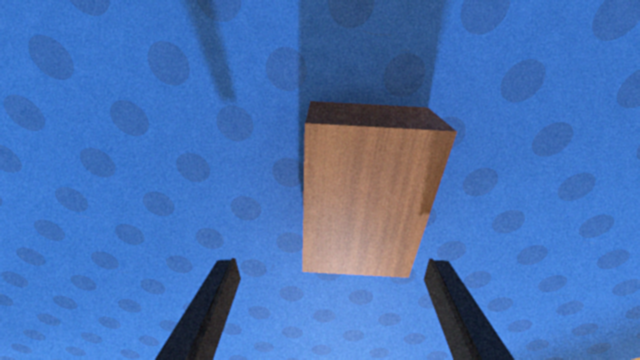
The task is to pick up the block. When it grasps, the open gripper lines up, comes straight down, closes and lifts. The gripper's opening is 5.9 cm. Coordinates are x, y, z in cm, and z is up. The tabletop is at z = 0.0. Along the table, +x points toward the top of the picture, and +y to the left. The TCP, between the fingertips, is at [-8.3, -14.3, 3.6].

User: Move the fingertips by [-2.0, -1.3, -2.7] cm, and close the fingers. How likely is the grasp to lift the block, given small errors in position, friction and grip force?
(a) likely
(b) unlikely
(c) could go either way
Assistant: c

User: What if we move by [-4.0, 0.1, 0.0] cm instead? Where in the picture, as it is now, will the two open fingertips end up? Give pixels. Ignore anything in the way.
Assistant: [252, 336] and [402, 338]
